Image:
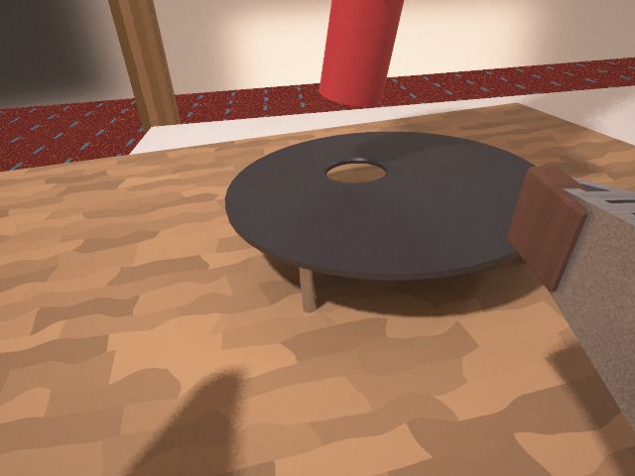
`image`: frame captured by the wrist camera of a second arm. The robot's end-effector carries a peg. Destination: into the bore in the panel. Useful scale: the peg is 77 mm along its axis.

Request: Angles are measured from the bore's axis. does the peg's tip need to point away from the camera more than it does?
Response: no

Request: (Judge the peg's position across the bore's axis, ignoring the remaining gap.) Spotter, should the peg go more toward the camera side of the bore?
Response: Yes

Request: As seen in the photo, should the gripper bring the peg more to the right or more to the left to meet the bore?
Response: It should bring it more to the right.

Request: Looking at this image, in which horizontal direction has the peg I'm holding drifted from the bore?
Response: To the left.

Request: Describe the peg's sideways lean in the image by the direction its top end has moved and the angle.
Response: Right, 12°

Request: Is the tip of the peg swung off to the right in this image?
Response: No.

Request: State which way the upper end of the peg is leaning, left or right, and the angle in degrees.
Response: Right, 12 degrees
